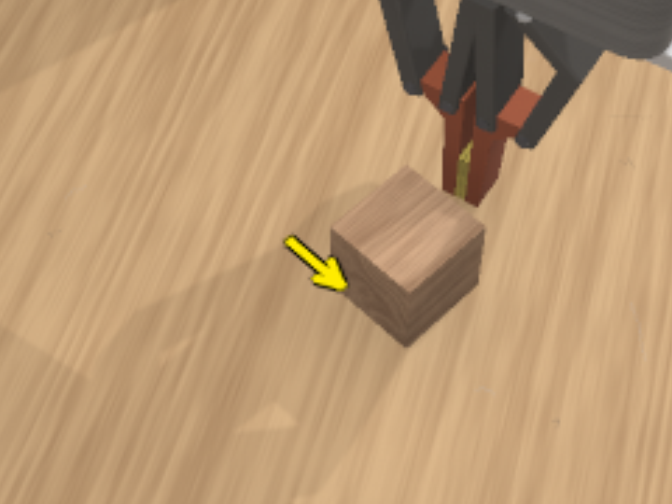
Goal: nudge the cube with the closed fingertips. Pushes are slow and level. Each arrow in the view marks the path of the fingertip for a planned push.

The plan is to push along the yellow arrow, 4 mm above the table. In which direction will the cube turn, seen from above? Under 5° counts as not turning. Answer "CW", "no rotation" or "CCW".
CCW
